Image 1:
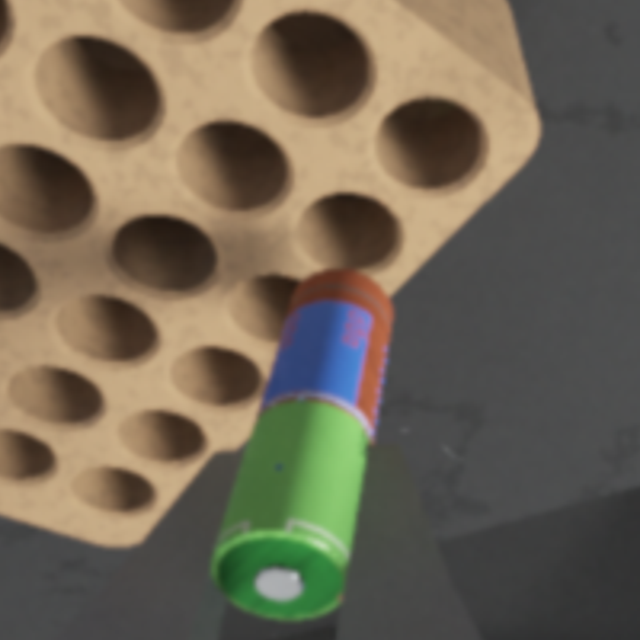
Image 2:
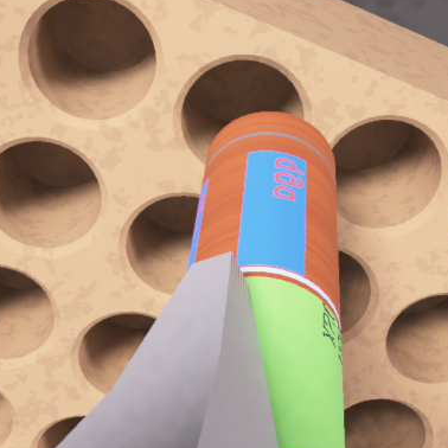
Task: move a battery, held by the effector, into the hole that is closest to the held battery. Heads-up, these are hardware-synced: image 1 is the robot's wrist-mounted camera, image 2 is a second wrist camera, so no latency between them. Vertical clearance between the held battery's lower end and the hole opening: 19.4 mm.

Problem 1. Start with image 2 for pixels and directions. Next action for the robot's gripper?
Swing the battery's back end 6° right and 8° toward the camera, pivoting on its tip. Move the battery 3.8 mm left and 0.7 mm toward the camera. Then slide it straight in.
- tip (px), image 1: (342, 308)
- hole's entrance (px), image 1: (347, 237)
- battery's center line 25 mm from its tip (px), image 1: (324, 385)
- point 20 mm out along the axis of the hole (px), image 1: (347, 297)
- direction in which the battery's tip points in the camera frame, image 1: [0.02, -0.62, 0.79]
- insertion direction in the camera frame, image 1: [-0.10, -0.71, 0.69]
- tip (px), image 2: (270, 167)
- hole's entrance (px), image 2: (242, 122)
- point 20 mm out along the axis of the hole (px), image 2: (246, 167)
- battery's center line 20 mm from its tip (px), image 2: (265, 241)
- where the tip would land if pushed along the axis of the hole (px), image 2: (263, 123)
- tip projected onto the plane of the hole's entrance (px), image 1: (343, 250)
